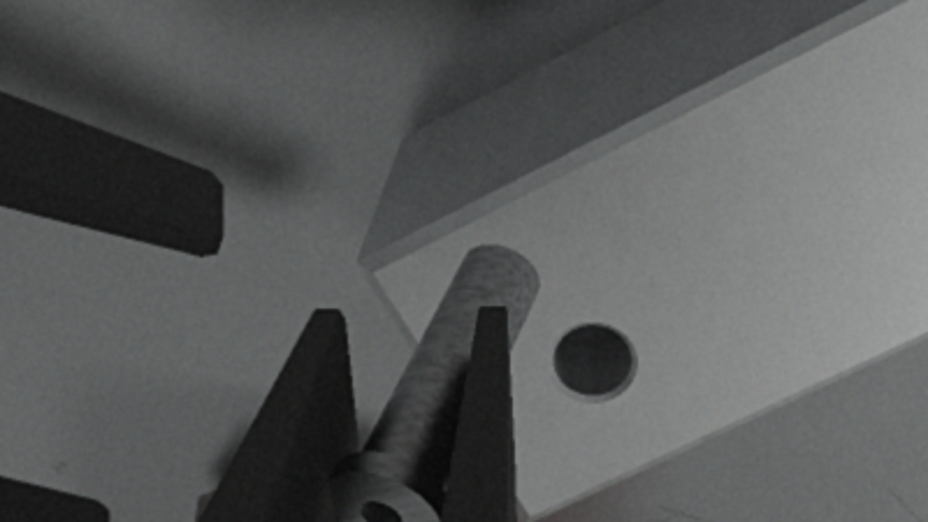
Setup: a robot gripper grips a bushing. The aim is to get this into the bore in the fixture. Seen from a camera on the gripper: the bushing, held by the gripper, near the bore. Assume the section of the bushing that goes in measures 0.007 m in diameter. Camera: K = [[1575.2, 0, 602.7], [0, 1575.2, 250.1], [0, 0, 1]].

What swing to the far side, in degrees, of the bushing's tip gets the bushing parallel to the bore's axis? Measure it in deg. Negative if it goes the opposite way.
20
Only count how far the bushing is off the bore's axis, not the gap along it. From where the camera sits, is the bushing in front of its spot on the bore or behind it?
in front
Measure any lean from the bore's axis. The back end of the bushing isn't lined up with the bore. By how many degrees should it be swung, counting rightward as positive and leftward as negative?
+14°
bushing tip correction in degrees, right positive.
-14
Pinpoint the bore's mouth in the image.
[592, 363]
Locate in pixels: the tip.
[500, 276]
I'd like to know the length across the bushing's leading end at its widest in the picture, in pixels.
82 px
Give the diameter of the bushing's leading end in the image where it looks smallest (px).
57 px
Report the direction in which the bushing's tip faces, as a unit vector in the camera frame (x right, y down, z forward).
[0.28, -0.64, 0.72]
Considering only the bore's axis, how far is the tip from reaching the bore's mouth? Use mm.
11 mm
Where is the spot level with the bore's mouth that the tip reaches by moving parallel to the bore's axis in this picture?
[508, 227]
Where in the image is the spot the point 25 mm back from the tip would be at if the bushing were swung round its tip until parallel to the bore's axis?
[479, 417]
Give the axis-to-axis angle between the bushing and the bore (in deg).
25°
